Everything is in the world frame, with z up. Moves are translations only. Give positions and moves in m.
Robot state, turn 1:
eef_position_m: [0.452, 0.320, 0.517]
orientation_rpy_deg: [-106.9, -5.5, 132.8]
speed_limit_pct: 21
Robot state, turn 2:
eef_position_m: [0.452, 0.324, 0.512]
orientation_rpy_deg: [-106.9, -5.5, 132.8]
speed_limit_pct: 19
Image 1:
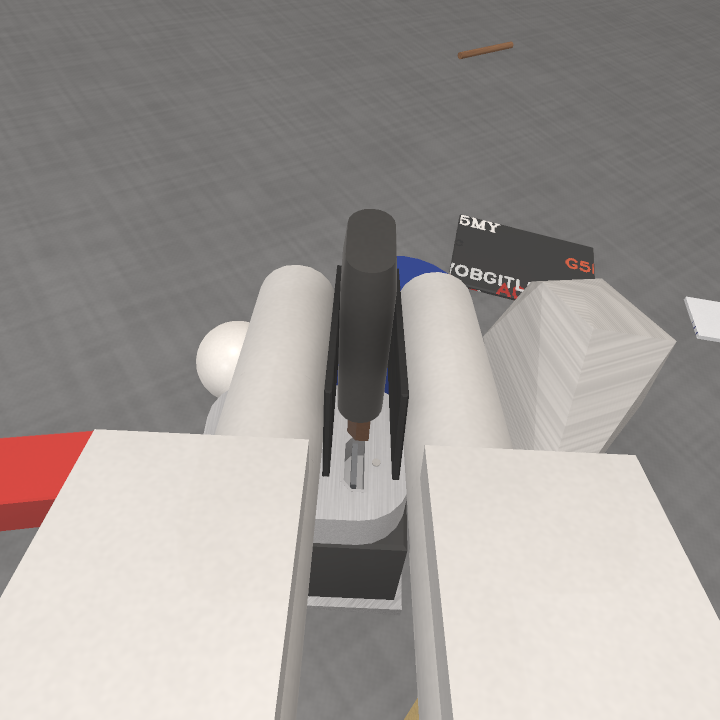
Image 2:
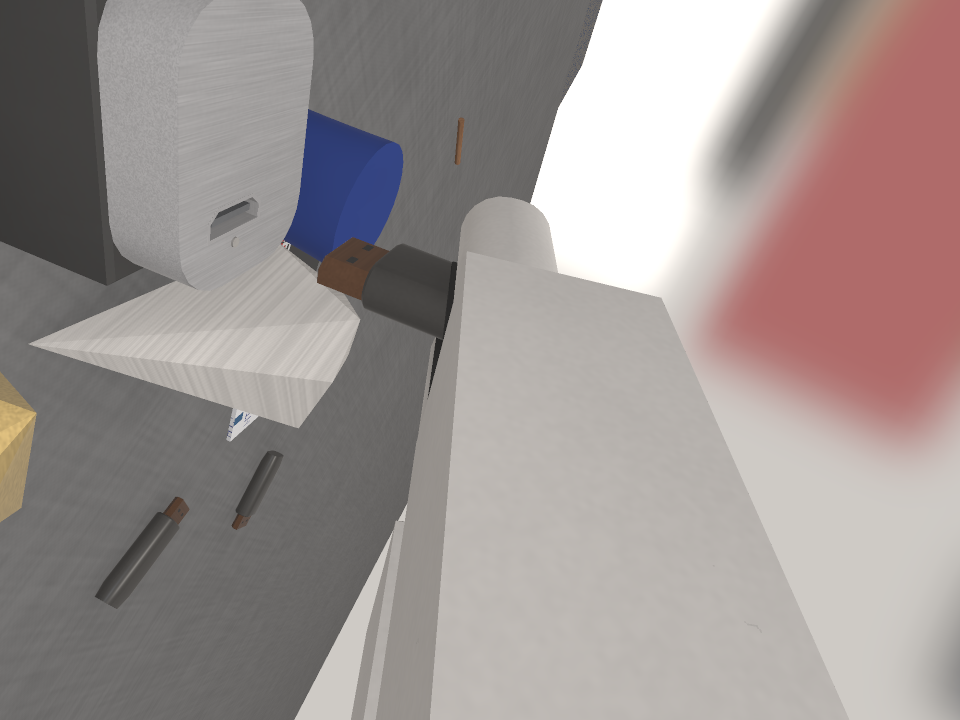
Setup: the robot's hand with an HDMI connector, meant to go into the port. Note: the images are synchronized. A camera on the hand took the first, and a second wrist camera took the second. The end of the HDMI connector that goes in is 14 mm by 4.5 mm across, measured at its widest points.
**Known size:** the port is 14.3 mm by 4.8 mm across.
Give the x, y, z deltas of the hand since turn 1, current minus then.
[0.000, 0.004, -0.005]
